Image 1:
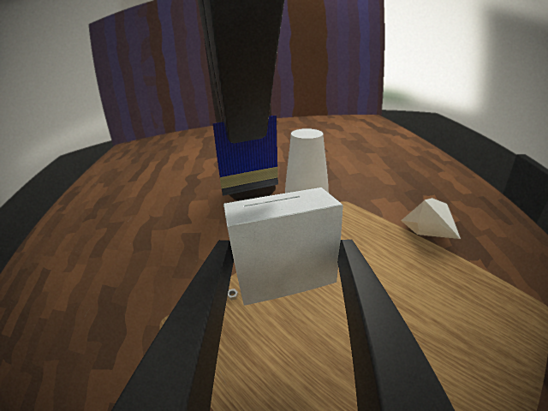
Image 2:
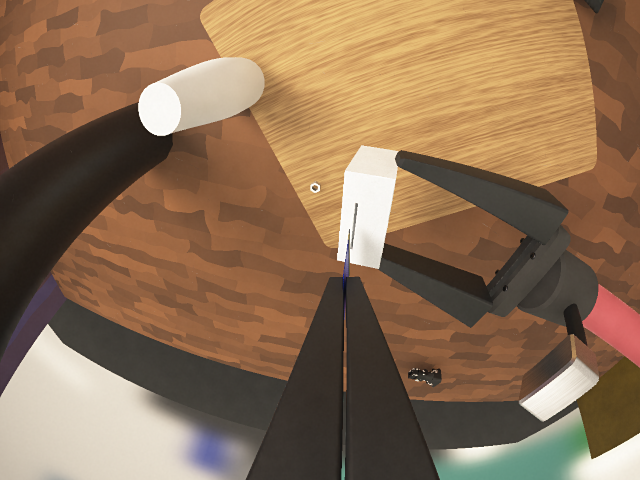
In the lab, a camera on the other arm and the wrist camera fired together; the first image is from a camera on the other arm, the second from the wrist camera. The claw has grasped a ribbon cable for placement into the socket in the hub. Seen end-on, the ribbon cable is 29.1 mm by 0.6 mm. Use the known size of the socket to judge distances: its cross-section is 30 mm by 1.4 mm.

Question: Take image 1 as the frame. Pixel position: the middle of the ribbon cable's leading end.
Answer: x=250, y=189
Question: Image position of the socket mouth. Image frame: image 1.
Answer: x=272, y=201
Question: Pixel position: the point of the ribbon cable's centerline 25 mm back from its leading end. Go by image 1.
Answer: x=247, y=141
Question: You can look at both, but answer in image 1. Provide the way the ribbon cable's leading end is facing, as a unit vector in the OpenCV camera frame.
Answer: [0.03, 0.84, 0.54]
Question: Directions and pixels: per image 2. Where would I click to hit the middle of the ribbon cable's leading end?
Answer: x=349, y=251
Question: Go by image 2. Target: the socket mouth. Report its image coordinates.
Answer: x=353, y=227
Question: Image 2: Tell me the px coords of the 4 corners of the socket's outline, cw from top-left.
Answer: x=355, y=203, x=358, y=203, x=352, y=249, x=349, y=249
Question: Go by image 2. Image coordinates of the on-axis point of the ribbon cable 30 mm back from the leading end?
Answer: x=345, y=289
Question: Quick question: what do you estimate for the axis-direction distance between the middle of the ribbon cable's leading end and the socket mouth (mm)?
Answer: 8 mm
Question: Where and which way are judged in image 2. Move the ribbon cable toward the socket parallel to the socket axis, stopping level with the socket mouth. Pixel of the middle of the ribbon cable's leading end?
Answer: x=352, y=243
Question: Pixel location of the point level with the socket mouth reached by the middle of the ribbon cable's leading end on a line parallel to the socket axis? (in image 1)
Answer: x=252, y=204
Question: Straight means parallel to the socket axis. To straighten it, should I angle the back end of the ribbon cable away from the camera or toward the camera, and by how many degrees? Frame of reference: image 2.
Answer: Away from the camera, 2 degrees
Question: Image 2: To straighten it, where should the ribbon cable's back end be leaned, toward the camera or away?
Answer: It should be leaned away from the camera.
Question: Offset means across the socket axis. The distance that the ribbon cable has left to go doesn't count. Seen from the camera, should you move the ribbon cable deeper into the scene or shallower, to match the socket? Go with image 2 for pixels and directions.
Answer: Shallower
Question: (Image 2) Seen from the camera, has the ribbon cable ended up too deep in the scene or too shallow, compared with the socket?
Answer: Too deep
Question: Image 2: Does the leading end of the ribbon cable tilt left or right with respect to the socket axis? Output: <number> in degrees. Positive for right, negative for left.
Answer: -8
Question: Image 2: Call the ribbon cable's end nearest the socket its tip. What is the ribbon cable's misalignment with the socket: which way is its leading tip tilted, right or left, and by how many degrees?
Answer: Left, 8 degrees
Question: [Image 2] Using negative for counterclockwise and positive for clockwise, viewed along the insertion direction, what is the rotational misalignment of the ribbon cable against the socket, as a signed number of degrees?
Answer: -6°
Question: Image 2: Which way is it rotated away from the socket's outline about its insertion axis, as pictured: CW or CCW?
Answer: CCW
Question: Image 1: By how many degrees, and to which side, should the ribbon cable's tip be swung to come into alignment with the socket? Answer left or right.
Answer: 2 degrees, right
